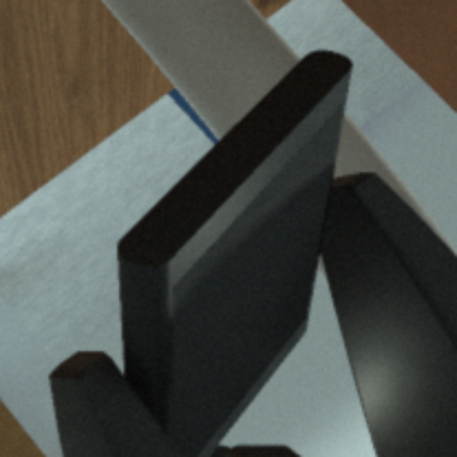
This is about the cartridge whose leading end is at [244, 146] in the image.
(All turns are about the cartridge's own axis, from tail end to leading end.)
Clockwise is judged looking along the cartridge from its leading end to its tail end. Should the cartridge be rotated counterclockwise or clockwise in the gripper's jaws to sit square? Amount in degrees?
clockwise, 13 deg
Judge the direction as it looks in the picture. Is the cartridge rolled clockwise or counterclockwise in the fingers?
counterclockwise
